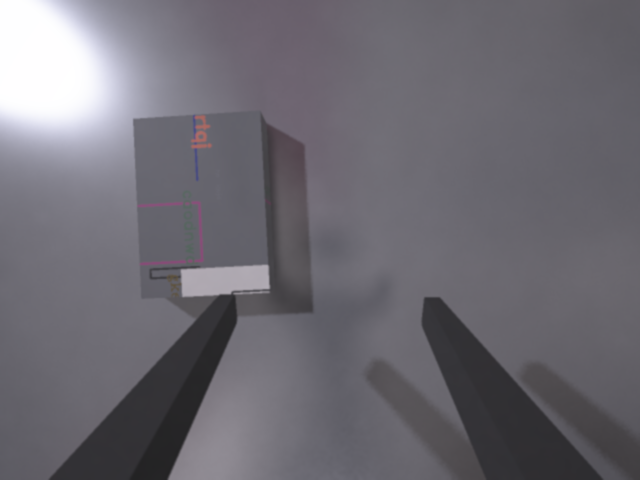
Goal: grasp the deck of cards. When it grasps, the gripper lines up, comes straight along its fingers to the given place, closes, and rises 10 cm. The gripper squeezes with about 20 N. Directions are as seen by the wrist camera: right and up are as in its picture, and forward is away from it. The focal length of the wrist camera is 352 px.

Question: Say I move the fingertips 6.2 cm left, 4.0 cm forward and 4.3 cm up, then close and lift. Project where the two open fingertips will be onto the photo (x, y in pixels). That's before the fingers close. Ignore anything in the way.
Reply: (133, 208) and (275, 209)

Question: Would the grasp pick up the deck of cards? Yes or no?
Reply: Yes

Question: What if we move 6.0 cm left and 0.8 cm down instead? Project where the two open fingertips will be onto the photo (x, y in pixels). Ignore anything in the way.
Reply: (84, 326) and (268, 329)

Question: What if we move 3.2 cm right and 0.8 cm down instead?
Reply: (317, 328) and (504, 331)
